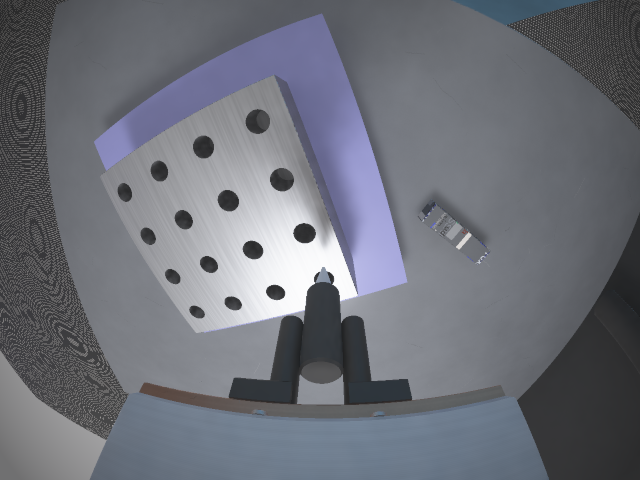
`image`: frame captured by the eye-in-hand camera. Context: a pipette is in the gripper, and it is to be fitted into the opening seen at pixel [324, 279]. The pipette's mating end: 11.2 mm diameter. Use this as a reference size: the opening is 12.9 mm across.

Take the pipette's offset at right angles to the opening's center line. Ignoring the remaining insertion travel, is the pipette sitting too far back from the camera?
No.
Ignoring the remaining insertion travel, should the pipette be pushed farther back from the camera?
Yes.
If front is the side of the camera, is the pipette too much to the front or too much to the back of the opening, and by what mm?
Too much to the front, 14 mm.
